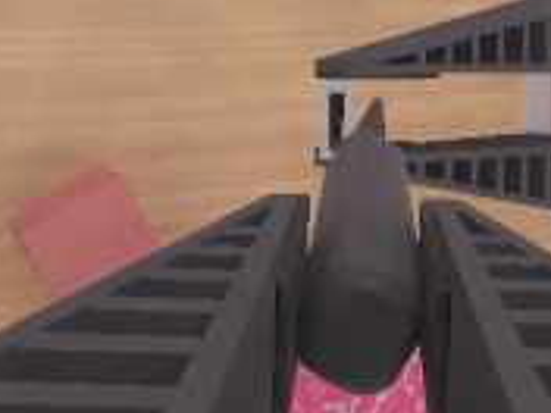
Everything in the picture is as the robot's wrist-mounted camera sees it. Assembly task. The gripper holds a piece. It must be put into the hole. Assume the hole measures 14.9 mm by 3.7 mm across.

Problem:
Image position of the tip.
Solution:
(365, 115)

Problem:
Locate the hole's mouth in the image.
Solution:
(336, 121)

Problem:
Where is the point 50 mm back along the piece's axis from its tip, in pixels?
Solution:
(364, 167)

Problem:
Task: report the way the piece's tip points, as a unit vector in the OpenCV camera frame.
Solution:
[-0.01, -0.13, 0.99]

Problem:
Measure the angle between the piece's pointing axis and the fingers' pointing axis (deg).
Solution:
0 deg

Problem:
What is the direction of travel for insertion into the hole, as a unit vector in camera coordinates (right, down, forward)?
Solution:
[-0.02, 0.00, 1.00]

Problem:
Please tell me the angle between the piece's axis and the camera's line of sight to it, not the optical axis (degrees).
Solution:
12 deg

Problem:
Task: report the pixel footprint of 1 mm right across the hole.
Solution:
4.0

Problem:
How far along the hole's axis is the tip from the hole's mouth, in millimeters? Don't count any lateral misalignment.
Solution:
Unclear when looking along the axis: probably 0 to 22 mm. A side view would help.

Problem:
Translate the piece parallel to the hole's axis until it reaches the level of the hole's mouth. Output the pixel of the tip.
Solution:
(365, 113)

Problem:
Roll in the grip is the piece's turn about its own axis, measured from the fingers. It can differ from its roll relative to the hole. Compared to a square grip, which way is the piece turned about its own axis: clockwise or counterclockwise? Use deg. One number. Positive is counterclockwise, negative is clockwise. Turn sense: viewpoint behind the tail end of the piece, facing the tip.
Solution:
-28

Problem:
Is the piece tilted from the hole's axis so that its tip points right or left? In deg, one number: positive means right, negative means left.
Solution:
+1

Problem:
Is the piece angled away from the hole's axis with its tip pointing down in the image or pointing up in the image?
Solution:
Up

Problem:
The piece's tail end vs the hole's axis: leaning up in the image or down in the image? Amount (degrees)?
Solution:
Down, 7 deg

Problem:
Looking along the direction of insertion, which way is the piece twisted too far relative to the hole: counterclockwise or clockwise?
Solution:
clockwise

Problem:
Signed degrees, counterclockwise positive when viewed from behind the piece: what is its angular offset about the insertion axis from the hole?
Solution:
-30

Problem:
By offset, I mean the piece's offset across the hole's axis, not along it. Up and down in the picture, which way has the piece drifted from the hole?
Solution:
Up

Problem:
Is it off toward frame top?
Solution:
Yes
